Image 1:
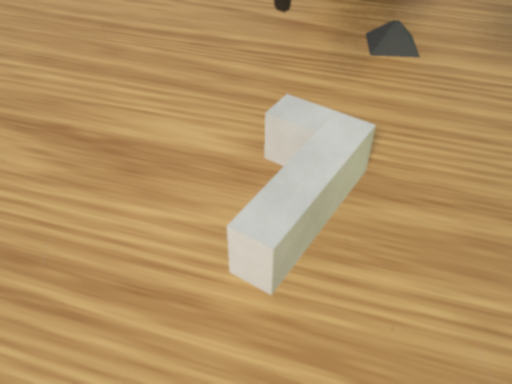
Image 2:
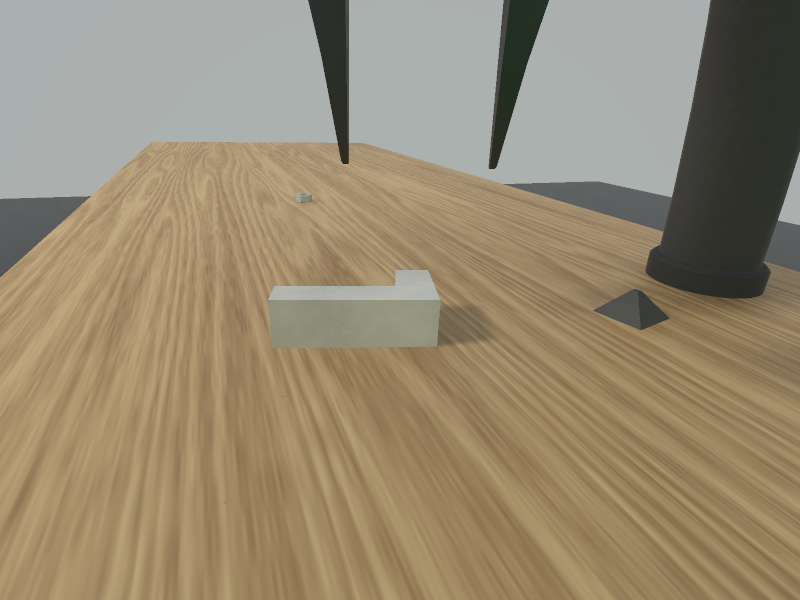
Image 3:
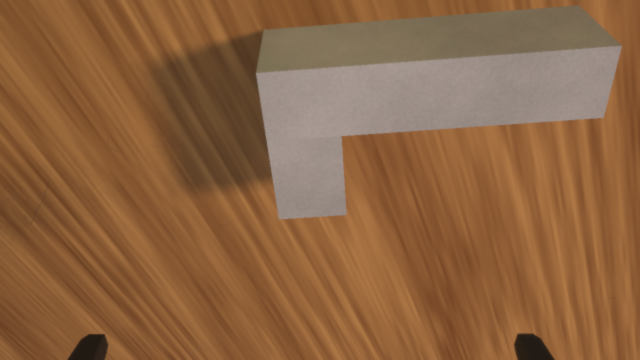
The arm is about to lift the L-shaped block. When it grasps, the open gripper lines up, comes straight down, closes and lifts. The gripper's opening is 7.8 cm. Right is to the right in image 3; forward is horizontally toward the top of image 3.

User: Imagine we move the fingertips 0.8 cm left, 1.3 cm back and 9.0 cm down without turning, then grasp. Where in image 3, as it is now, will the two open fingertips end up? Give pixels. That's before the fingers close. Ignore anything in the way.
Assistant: (169, 140) and (405, 141)

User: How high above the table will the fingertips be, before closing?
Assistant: 1.2 cm

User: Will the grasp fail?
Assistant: No

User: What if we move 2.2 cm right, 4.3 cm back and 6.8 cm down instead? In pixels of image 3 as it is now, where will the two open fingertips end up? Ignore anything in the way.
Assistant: (263, 252) and (498, 252)

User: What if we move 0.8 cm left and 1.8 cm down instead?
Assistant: (95, 272) and (457, 272)

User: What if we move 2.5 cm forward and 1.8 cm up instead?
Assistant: (26, 331) and (590, 330)

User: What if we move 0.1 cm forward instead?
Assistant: (105, 335) and (516, 335)

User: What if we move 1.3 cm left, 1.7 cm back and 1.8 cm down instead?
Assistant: (87, 324) and (421, 323)
